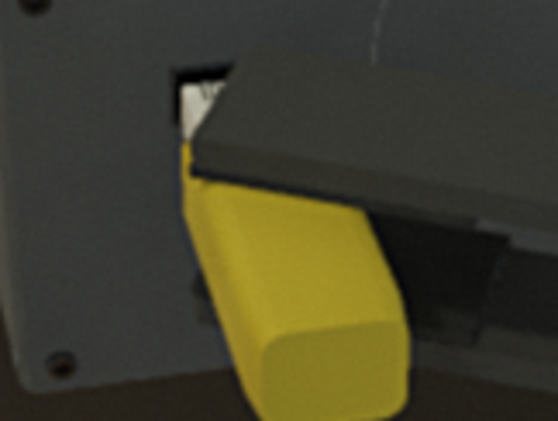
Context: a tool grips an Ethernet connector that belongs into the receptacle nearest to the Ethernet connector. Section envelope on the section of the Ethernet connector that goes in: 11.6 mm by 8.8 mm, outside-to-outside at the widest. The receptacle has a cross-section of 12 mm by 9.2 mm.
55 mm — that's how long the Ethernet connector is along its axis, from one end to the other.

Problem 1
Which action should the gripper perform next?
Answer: It's lined up and straight, so push it straight in.
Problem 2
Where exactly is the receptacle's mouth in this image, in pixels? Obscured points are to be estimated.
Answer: (223, 91)
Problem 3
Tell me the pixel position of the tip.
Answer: (229, 104)
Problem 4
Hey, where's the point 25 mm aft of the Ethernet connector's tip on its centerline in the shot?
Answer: (273, 218)
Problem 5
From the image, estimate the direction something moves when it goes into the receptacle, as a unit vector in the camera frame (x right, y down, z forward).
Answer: [-0.29, -0.61, 0.73]
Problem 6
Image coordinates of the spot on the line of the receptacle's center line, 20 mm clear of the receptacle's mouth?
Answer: (258, 180)
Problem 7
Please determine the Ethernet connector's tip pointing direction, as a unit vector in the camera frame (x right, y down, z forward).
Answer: [-0.29, -0.61, 0.73]
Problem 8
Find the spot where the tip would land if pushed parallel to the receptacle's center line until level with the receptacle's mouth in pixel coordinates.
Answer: (224, 92)
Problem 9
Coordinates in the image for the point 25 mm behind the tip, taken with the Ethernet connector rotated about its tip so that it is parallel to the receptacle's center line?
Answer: (273, 218)
